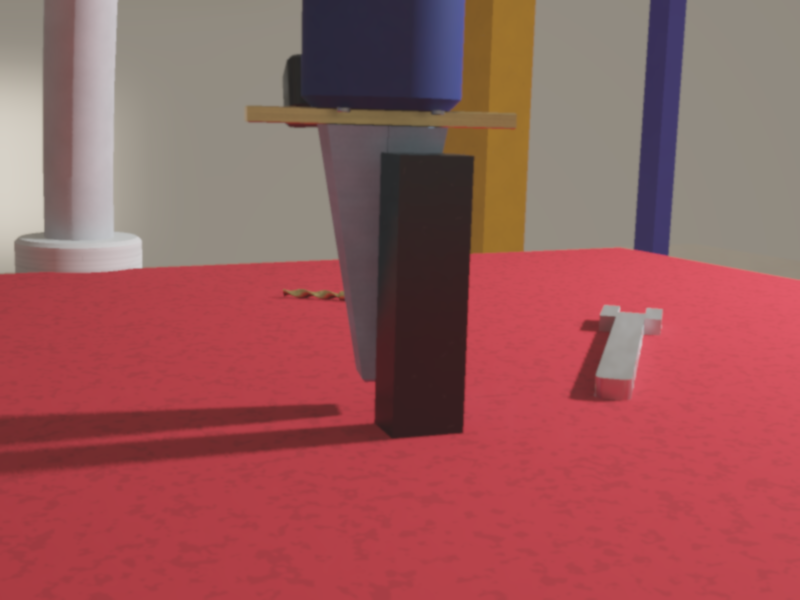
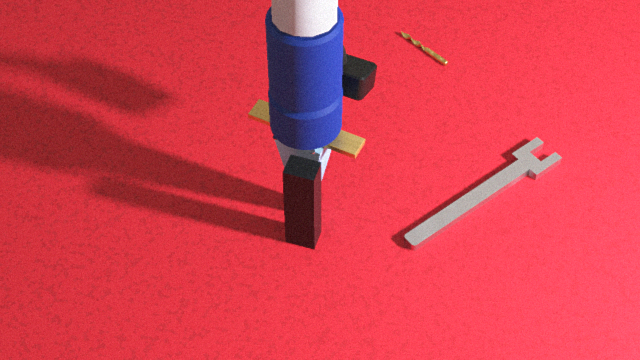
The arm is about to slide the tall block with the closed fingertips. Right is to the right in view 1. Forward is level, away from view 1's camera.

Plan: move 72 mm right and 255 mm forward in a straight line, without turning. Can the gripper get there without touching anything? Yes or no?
Yes
